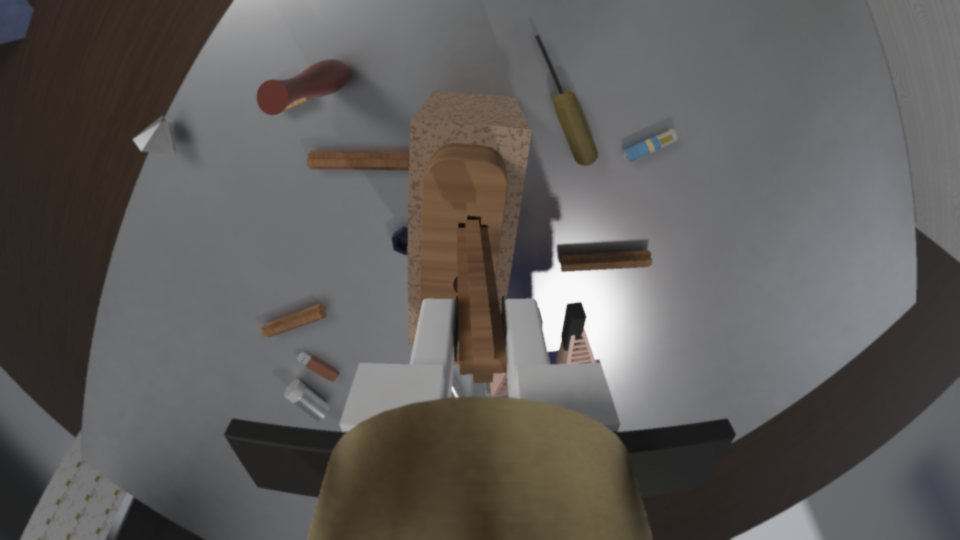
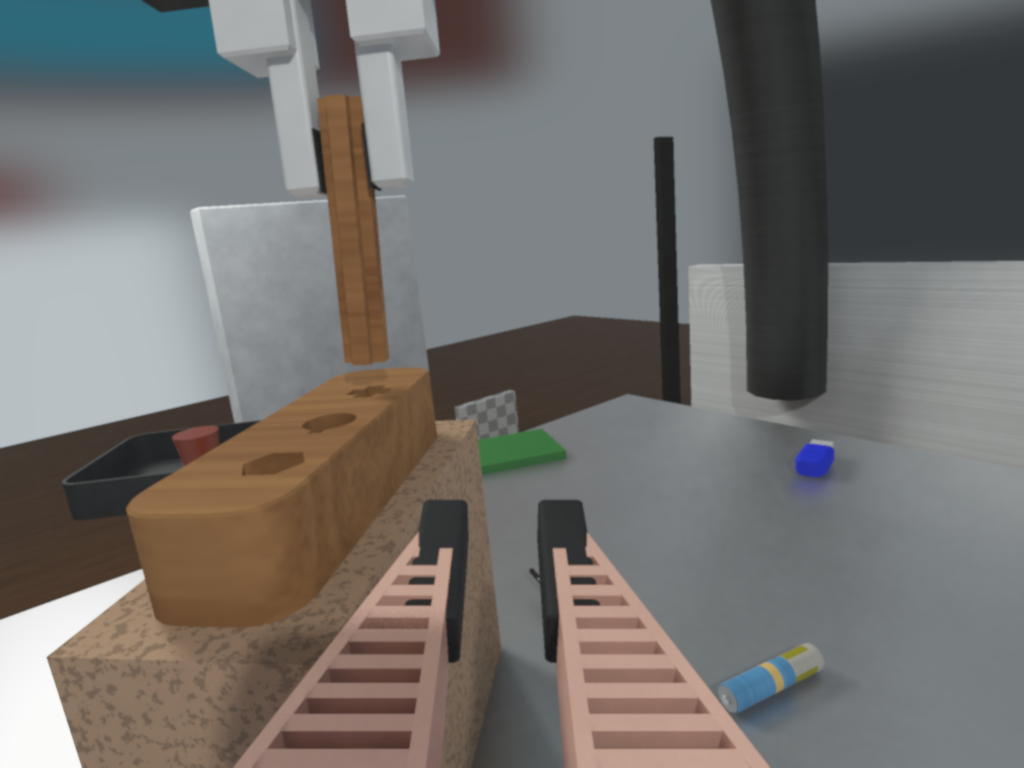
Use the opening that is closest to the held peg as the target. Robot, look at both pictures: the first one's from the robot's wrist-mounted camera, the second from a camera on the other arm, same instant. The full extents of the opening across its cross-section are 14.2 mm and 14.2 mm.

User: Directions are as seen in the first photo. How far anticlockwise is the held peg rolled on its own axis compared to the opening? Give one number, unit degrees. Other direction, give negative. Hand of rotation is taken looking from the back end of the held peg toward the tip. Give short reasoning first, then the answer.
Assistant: Across its tip, its midline runs from (456, 234) to (487, 233)
Matched to the opening, that would run from (456, 232) to (487, 234)
So it's rolled about 5° anticlockwise
So: 5

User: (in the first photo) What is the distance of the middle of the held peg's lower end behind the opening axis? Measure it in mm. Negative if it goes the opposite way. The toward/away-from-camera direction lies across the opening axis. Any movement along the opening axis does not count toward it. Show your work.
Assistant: The first photo: tip at (472, 233), opening at (473, 229)
The second photo: tip at (367, 360), opening at (369, 391)
Let g be the gap along the axis, d the offset away from the first photo's camera, and s the offset to the right in the first photo
s ≈ -0.3 mm
In the first photo it looks 1.6 mm out along the axis: 0.45 g + 0.89 d = 1.6
In the second photo it looks 10.3 mm out along the axis: 0.97 g - 0.22 d - 0.08 s = 10.3
Solving: g = 9.9 mm, d = -3.2 mm
So: -3.2

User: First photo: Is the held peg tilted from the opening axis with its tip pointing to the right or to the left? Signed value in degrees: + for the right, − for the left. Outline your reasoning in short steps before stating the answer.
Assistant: Tip at (472, 233)
50 mm back along its center line: (477, 302)
If it were straight, that would be at (469, 301)
The difference has a component of 8.8 px to the right
At about 2.95 px/mm, that's 8.8 / 2.95 = 3.0 mm
Its back end leans asin(3.0 / 50) = 3° that way, so its tip points to the left
So: -3

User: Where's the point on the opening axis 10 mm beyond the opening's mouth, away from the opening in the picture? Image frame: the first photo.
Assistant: (472, 240)

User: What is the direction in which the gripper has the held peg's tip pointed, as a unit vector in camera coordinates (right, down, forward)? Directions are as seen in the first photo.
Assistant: [-0.05, -0.54, 0.84]

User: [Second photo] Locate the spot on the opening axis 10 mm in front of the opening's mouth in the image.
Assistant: (365, 362)

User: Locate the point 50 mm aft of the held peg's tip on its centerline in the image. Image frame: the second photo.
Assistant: (352, 204)

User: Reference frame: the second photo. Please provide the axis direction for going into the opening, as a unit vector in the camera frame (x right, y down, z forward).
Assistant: [0.10, 0.96, 0.24]

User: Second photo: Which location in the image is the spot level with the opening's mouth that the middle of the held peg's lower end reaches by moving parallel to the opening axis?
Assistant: (371, 389)

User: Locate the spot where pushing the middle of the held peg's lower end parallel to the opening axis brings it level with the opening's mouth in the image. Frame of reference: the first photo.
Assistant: (472, 223)
